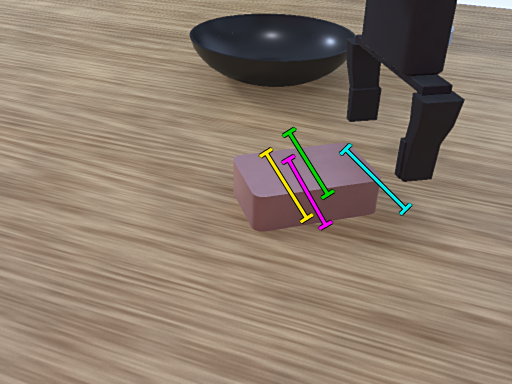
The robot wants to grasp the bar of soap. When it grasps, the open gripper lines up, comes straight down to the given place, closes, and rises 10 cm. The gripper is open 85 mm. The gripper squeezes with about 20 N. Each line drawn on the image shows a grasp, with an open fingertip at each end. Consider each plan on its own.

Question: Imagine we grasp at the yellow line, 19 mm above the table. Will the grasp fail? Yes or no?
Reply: No

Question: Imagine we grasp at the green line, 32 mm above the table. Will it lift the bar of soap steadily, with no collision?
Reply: No

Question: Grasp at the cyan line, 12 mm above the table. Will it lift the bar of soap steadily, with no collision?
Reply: No
